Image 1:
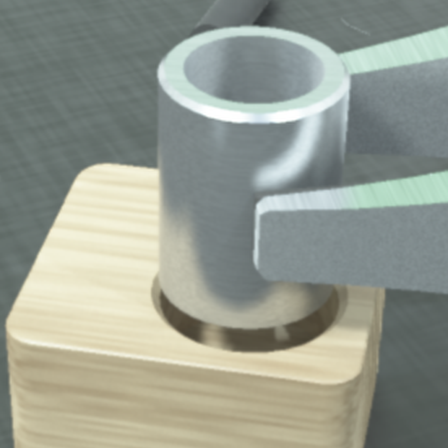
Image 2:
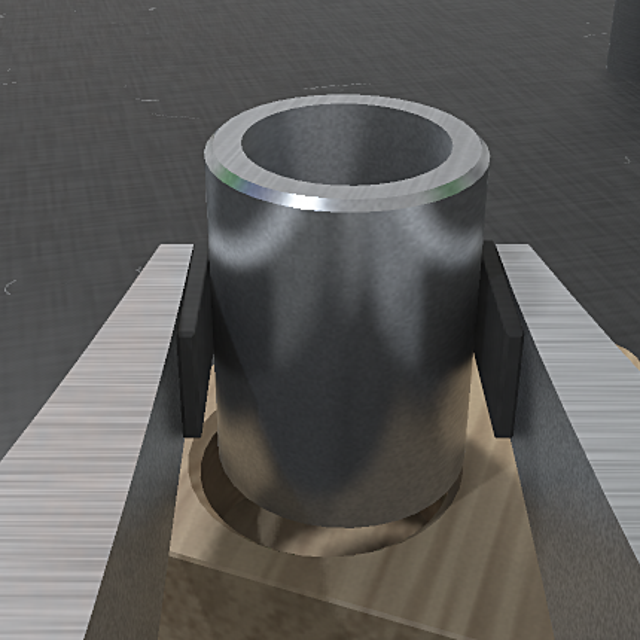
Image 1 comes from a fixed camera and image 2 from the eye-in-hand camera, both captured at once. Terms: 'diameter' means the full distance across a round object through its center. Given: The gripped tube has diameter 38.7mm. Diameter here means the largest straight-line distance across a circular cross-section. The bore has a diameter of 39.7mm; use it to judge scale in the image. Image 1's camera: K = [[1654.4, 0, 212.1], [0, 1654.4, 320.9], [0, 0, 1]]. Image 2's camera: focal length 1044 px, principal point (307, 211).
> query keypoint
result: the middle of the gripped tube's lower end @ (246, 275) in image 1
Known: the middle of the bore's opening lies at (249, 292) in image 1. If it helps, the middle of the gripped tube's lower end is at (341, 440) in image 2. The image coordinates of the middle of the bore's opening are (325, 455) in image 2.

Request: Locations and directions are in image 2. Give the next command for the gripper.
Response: Shift the gripped tube 2 mm to the left. Then slide it straight in.
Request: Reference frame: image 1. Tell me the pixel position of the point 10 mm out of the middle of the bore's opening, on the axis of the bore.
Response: (251, 254)
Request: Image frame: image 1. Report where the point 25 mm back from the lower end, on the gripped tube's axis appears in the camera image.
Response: (250, 178)
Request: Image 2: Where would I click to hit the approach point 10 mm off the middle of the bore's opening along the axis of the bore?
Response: (325, 404)
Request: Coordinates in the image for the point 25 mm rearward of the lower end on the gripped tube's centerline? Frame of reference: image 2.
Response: (343, 304)
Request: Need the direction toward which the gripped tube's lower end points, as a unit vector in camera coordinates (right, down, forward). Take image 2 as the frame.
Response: [0.00, 0.89, 0.45]
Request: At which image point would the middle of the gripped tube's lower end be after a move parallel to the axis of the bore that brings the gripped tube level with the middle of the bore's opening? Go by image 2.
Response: (340, 454)
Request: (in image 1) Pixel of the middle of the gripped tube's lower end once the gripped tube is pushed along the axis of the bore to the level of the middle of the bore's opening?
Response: (246, 285)
